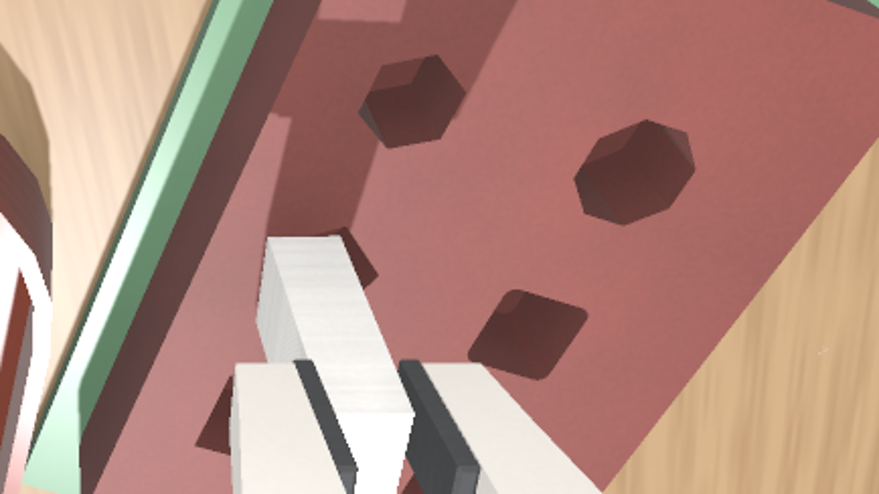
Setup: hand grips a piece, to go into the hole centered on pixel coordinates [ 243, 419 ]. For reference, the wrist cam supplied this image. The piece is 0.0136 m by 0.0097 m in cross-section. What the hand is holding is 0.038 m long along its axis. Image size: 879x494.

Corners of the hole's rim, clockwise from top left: (230, 374), (294, 392), (255, 462), (194, 445)
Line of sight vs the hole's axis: 38°
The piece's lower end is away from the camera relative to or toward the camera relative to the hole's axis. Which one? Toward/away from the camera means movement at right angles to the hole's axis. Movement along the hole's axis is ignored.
Toward
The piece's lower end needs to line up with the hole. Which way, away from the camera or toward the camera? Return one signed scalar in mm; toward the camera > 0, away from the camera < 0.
-23.1
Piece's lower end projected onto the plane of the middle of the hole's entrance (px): (295, 273)
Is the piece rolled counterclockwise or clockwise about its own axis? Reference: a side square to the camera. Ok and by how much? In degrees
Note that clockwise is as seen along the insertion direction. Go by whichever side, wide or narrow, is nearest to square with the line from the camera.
23° clockwise
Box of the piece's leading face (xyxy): [256, 236, 340, 321]
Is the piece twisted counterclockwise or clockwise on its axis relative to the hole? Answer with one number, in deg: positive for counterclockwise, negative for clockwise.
17
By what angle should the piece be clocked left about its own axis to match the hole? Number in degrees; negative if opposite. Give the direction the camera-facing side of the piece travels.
-17
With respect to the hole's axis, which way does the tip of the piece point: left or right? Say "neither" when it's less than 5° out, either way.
neither
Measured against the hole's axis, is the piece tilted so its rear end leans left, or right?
Right
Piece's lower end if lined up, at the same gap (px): (244, 426)
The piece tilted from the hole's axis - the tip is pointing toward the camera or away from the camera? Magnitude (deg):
1° toward
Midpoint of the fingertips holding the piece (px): (350, 390)
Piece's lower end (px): (297, 279)
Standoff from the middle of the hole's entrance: 1.7 mm
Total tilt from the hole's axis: 3°
